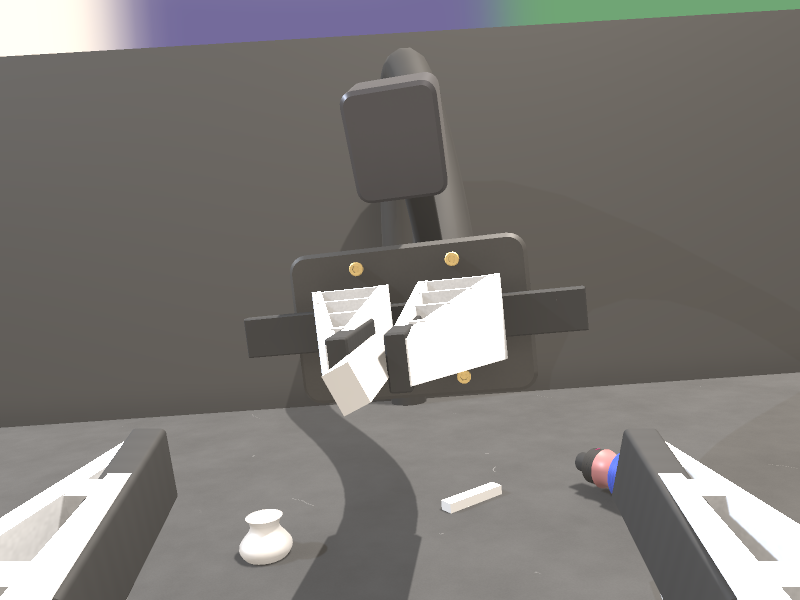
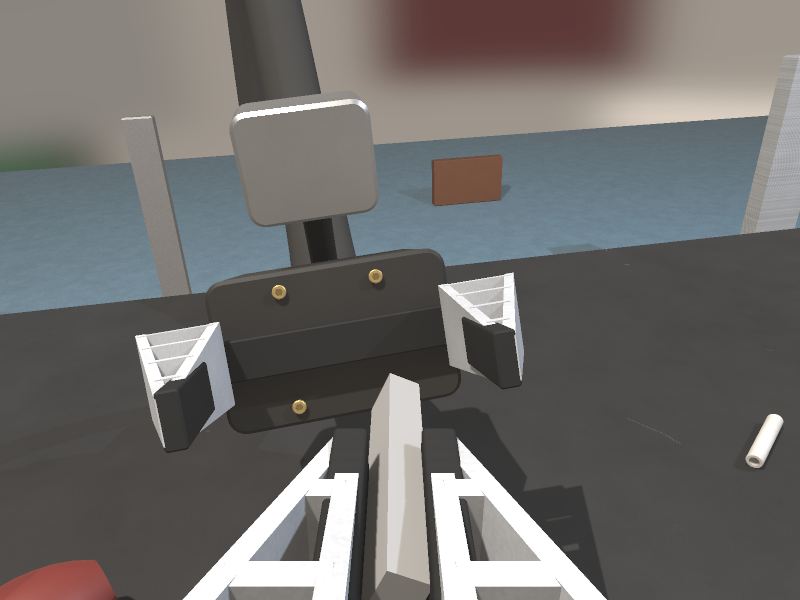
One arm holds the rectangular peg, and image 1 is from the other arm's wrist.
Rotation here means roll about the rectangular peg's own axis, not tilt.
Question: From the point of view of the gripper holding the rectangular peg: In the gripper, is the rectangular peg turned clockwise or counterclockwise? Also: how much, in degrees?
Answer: clockwise, 23.6 degrees
